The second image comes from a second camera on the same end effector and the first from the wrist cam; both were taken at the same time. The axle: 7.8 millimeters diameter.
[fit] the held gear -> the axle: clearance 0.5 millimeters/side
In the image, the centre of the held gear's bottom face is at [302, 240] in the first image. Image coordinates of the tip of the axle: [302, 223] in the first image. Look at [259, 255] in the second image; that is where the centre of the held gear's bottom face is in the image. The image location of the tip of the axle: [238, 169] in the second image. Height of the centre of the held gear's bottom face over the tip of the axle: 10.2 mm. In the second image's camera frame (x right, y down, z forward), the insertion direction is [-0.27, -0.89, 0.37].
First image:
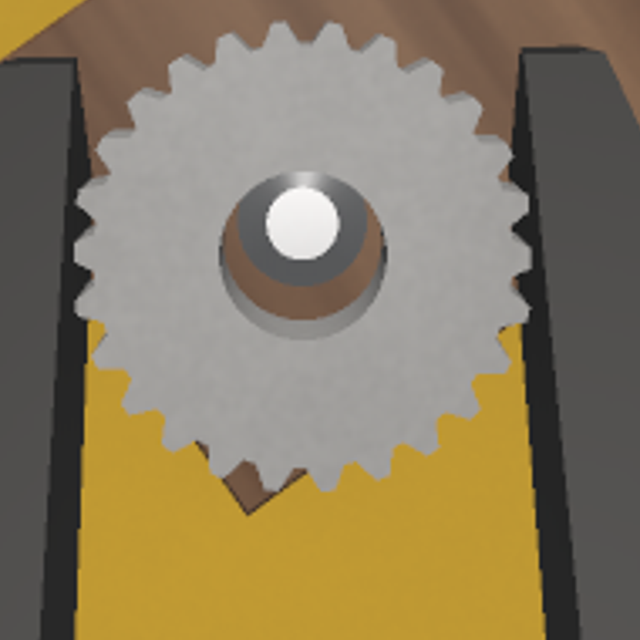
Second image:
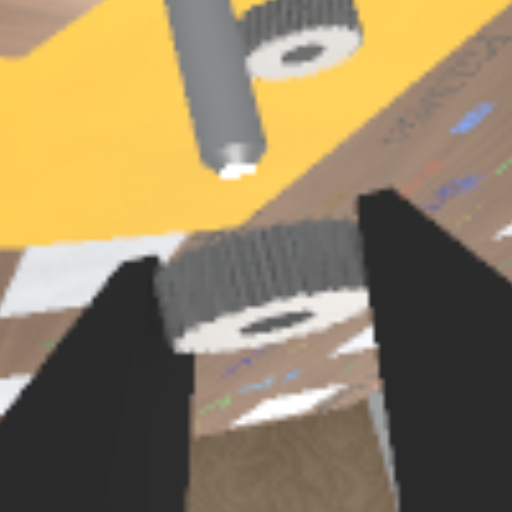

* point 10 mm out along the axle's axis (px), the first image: [302, 240]
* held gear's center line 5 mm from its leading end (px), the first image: [302, 249]
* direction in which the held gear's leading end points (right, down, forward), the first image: [-0.01, 0.07, 1.00]
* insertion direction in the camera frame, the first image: [-0.01, 0.07, 1.00]
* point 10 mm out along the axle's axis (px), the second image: [258, 253]
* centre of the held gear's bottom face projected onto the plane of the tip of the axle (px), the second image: [238, 169]
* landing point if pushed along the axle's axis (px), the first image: [302, 223]
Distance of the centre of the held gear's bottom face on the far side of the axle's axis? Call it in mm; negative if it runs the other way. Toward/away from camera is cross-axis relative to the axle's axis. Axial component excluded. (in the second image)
0.0
